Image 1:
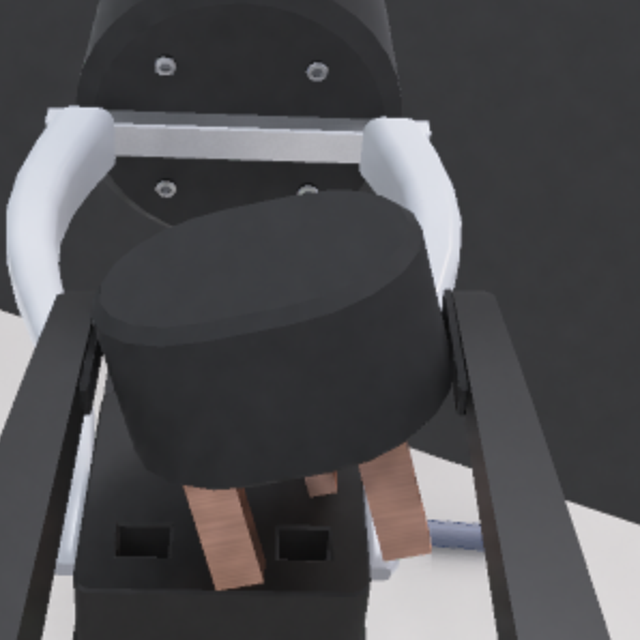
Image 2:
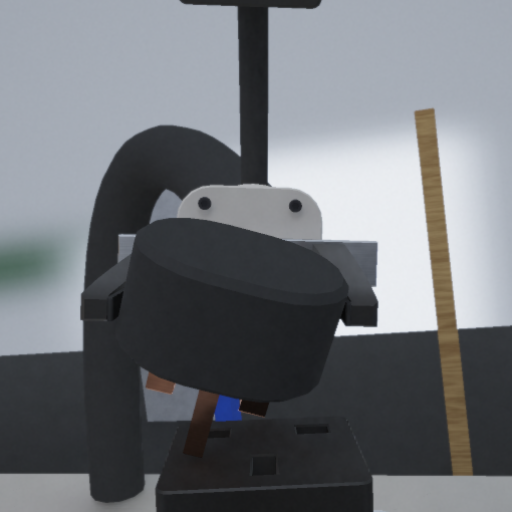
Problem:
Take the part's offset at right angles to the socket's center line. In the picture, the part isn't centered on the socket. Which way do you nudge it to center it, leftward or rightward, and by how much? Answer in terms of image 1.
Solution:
Leftward, 14.1 mm

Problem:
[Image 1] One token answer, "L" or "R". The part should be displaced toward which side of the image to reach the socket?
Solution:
L

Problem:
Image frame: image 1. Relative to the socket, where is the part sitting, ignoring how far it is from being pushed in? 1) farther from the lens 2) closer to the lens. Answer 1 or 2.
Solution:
2

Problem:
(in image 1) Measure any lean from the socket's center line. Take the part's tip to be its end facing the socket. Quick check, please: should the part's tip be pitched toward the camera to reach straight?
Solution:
No

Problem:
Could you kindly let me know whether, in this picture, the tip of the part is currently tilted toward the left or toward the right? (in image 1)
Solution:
The tip is tilted toward the right.

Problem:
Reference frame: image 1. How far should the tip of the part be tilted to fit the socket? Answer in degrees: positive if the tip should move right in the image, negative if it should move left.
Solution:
-17°

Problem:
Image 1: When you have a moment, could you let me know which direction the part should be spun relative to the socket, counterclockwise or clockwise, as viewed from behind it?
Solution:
Counterclockwise
